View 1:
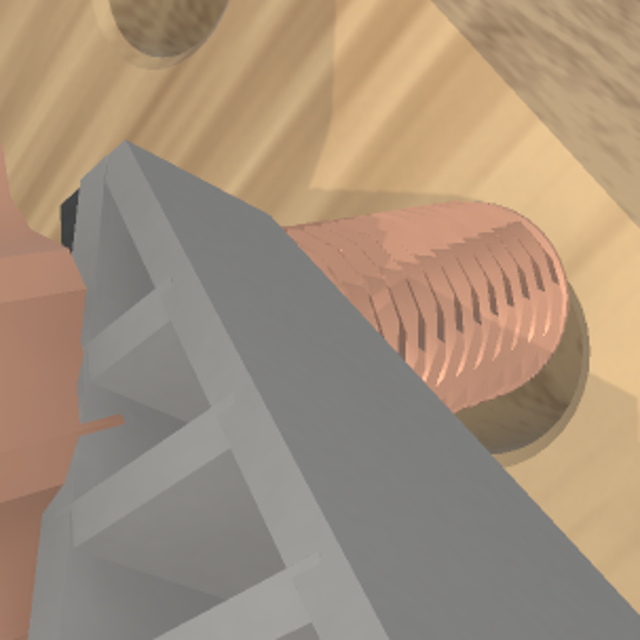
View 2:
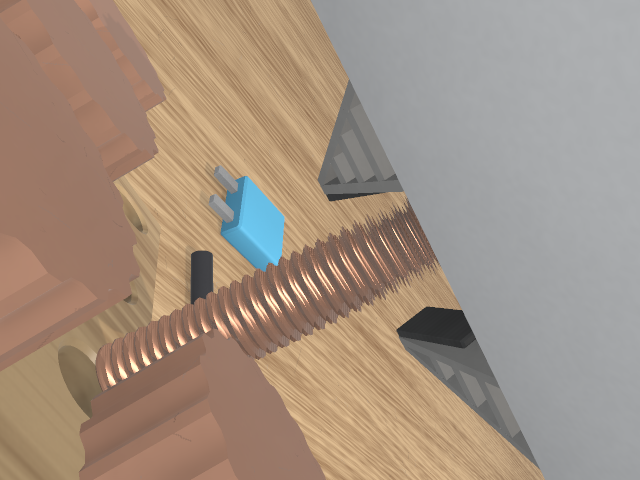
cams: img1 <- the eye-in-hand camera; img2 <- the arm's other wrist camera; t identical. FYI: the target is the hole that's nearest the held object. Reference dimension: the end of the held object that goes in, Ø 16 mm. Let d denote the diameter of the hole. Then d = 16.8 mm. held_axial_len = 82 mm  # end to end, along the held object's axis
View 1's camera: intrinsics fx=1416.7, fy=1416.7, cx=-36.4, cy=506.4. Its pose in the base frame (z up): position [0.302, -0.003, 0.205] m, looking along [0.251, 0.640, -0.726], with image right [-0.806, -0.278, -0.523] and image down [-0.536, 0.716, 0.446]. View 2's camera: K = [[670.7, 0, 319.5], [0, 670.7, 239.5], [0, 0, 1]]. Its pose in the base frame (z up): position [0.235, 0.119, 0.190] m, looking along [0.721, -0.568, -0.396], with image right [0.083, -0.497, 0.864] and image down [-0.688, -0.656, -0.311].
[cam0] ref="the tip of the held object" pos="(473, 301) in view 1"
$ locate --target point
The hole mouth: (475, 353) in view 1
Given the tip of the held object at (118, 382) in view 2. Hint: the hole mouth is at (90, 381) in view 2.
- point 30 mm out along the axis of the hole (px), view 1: (233, 386)
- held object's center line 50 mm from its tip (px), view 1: (48, 403)
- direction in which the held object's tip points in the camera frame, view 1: [0.71, -0.21, 0.67]
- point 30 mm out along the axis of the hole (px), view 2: (227, 302)
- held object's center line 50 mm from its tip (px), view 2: (349, 270)
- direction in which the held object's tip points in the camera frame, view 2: [-0.89, 0.44, 0.12]
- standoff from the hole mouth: 3.0 mm
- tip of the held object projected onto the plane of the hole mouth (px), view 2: (105, 389)
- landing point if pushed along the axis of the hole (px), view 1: (494, 299)

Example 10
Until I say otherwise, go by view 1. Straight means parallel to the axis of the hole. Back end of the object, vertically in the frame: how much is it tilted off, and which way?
4.1°, down

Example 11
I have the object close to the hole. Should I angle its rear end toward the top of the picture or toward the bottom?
Top

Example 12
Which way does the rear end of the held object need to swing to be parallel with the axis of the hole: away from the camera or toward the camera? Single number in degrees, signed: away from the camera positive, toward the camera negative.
+4.8

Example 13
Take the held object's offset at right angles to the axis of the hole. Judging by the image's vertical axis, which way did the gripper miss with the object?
Up

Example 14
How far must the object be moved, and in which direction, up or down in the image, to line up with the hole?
4.2 mm down

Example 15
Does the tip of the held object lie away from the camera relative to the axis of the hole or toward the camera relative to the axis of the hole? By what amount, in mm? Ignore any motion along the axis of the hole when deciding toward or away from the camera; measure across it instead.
toward, 2.0 mm

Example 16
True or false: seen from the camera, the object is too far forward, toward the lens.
True

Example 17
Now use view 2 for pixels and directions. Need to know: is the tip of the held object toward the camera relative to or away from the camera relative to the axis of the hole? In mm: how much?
away, 3.7 mm
